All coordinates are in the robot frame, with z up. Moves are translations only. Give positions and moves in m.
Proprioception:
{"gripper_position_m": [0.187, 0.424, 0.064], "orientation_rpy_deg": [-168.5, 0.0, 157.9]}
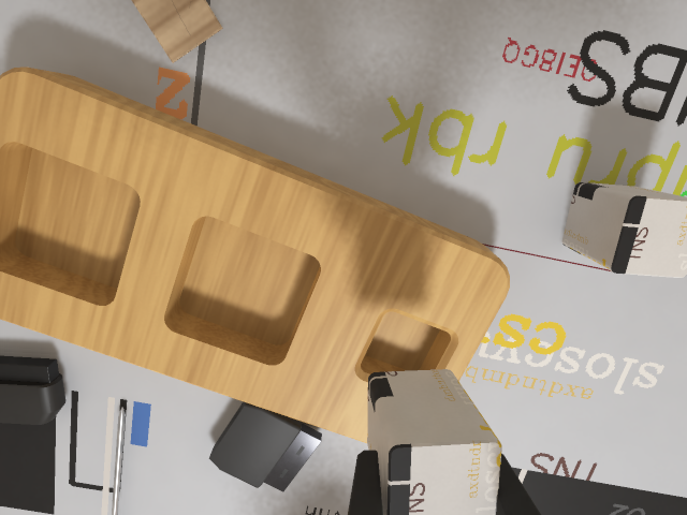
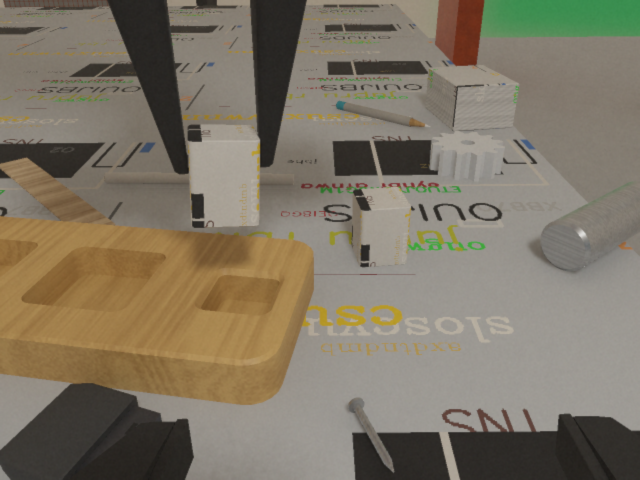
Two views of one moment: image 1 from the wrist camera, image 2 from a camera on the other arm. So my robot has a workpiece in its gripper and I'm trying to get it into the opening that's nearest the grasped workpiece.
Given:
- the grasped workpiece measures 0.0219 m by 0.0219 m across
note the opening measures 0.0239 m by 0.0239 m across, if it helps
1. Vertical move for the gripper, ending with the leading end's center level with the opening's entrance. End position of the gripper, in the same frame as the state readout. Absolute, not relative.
[0.187, 0.424, 0.034]

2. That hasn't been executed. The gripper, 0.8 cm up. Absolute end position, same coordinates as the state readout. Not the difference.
[0.187, 0.424, 0.072]
